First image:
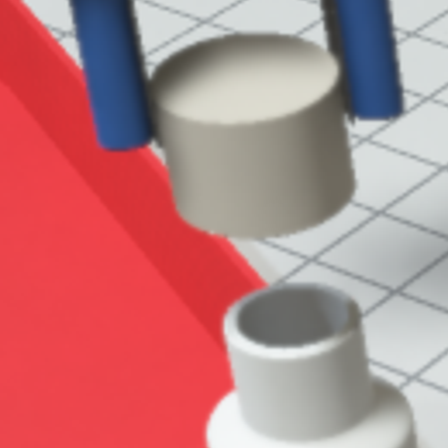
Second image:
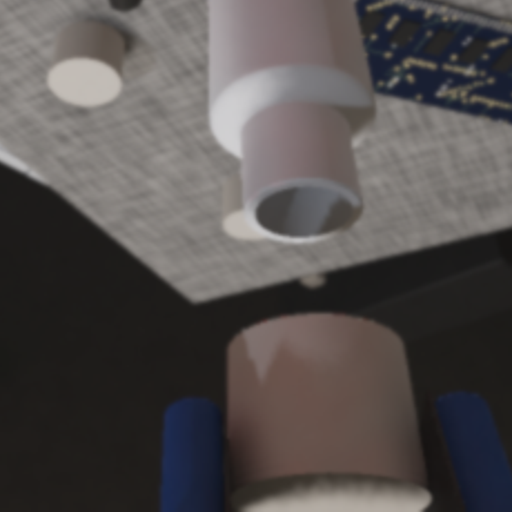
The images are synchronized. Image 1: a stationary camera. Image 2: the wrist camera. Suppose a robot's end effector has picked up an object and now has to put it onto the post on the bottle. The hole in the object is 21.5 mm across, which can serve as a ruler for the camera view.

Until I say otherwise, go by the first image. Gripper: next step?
It's lined up and straight, so push it straight on.
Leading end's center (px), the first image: (266, 192)
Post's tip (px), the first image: (292, 317)
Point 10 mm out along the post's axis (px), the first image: (281, 258)
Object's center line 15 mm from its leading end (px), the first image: (247, 95)
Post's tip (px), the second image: (303, 213)
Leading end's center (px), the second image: (314, 351)
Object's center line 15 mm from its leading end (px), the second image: (326, 474)
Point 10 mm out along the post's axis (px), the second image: (310, 272)
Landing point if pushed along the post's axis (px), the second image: (299, 215)
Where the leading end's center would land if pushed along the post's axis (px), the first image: (288, 320)
